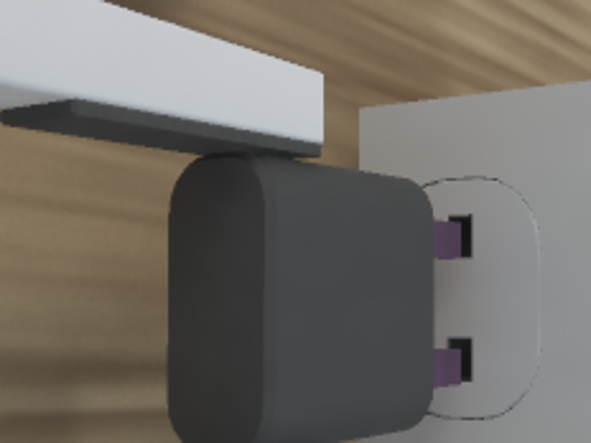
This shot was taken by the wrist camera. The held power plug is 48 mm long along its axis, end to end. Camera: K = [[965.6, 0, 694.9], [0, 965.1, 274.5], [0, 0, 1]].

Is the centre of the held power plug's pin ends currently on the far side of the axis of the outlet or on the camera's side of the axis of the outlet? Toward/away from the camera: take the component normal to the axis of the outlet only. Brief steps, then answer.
Tip at [454, 303], outlet at [460, 298]
Gap along the axis ≈ 2.7 mm
Pushed straight in, it lands at [464, 303]
Its miss has a component of 3.9 px towards the camera
Scale that way ≈ 4.48 px/mm
Offset = 3.9 / 4.48 = 0.9 mm
Answer: Camera's side

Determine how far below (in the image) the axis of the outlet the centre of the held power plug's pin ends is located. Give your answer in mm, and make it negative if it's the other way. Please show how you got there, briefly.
Tip at [454, 303], outlet at [460, 298]
Gap along the axis ≈ 2.7 mm
Pushed straight in, it lands at [464, 303]
Its miss has a component of 5.5 px down in the image
Scale that way ≈ 5.59 px/mm
Offset = 5.5 / 5.59 = 1.0 mm
Answer: 1.0

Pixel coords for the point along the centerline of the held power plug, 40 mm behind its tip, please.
[266, 304]

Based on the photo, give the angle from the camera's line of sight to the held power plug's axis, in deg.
39°

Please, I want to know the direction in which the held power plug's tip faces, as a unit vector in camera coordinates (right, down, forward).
[0.43, 0.02, 0.90]
